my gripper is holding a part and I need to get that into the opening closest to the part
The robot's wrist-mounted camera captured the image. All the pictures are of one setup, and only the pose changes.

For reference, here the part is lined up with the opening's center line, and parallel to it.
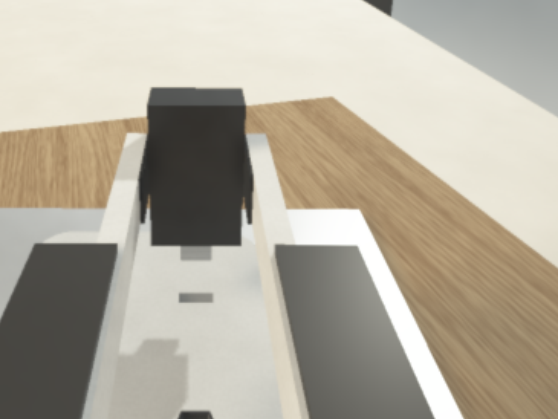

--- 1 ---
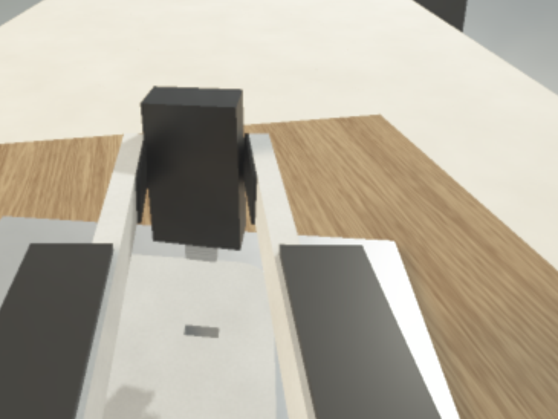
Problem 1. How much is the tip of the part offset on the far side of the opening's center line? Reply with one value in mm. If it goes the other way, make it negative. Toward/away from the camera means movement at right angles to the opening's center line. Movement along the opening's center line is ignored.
4.1
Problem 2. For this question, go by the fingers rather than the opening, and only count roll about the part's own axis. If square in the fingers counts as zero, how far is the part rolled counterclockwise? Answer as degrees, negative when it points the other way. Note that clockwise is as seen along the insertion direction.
-13
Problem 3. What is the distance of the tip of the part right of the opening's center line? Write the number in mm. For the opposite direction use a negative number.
0.5
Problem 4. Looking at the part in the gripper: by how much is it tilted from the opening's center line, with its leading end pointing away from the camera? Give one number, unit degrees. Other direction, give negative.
0
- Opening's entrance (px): [201, 331]

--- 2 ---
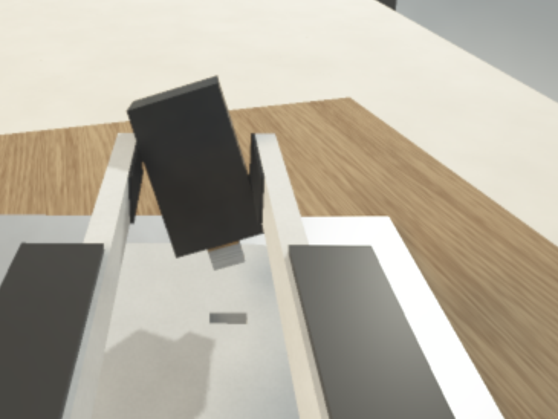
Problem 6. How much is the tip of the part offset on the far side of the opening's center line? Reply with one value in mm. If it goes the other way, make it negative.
6.4
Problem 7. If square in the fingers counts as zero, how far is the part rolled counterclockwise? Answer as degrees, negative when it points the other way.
-2
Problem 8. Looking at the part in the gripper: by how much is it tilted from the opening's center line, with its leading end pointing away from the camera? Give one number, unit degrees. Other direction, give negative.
-10
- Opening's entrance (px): [228, 318]

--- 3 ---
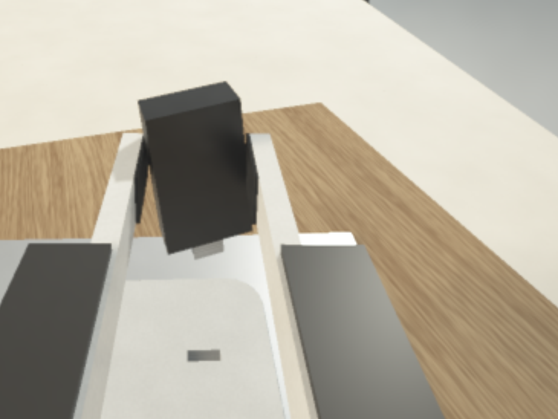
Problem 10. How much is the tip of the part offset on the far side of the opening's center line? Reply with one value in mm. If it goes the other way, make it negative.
4.8
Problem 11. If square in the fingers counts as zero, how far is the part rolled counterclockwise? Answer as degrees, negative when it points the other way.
15
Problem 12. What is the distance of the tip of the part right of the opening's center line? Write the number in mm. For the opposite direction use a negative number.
0.8
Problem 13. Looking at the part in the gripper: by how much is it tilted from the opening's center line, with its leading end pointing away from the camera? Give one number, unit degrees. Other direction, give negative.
0
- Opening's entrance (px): [204, 355]

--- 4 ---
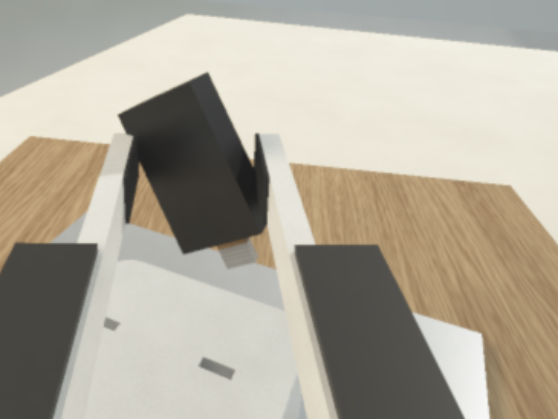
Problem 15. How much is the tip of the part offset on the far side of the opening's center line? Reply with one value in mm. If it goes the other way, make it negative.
-0.7
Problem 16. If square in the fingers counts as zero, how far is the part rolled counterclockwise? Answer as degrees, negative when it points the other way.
-28
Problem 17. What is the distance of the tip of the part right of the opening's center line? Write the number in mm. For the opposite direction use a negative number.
5.9
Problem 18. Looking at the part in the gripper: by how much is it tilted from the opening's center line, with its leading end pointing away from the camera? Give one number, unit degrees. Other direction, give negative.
-14
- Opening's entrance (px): [216, 368]

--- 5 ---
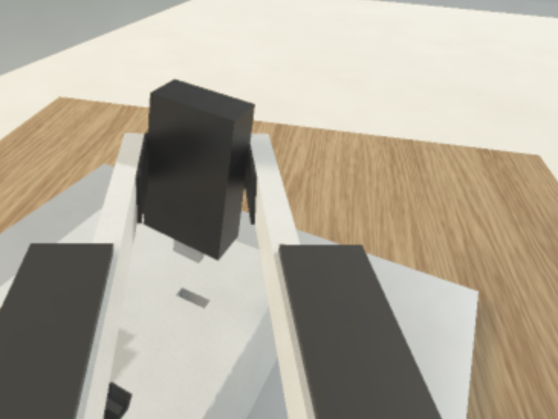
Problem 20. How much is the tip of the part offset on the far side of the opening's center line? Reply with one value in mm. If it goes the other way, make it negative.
-2.1
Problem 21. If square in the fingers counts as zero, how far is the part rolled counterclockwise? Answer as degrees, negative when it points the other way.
-31
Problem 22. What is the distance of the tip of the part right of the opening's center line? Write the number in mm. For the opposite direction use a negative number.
-1.4
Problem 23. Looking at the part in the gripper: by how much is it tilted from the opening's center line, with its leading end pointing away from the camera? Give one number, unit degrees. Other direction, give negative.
2
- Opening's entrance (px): [192, 297]

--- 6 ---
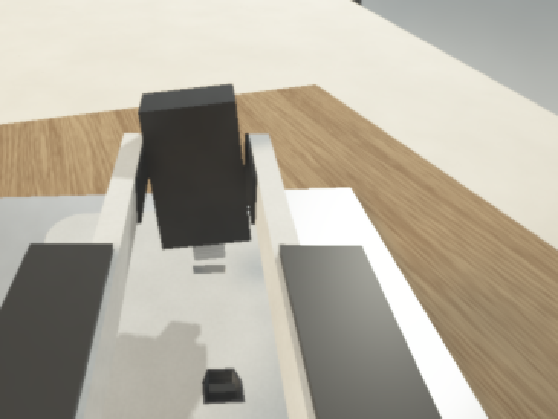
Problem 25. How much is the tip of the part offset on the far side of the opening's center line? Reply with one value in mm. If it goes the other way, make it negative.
-8.6
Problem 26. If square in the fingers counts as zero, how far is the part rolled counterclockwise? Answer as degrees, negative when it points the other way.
0
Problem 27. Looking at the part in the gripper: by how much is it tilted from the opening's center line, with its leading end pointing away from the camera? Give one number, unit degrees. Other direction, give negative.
0
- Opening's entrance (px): [209, 269]

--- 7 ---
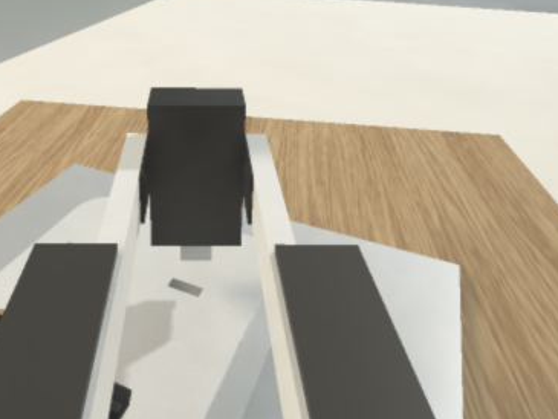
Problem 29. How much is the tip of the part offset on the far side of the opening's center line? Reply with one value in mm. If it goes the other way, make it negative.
0.6
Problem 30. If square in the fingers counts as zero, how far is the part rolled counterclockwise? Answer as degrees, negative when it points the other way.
0
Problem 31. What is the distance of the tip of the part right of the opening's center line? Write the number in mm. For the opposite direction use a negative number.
3.2
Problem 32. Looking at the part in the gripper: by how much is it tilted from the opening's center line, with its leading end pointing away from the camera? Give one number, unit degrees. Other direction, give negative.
1
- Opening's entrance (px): [185, 287]
